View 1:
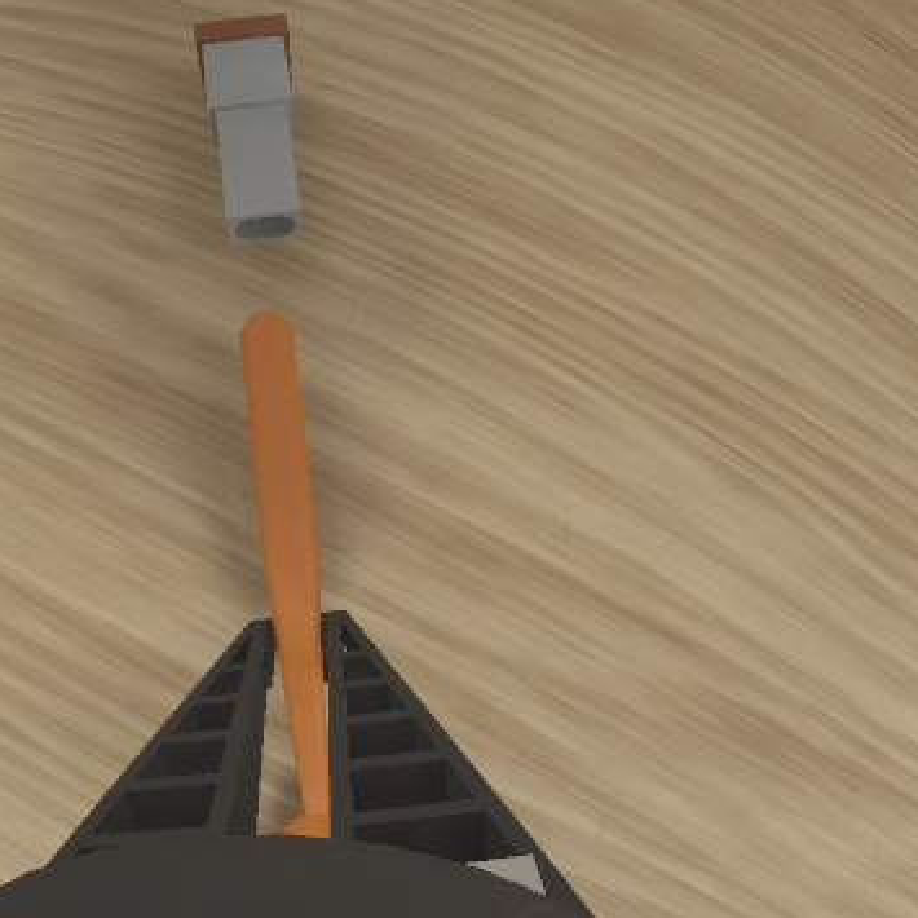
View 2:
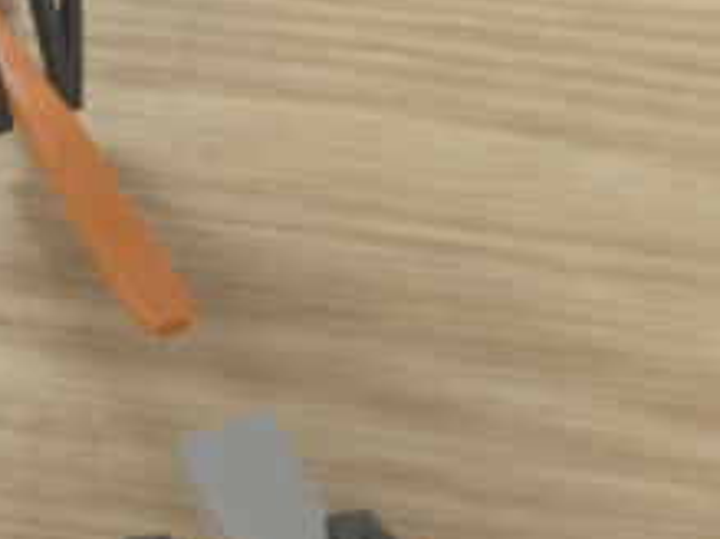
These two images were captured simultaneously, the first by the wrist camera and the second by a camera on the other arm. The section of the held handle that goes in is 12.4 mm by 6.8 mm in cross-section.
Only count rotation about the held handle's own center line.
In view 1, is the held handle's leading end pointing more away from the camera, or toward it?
away
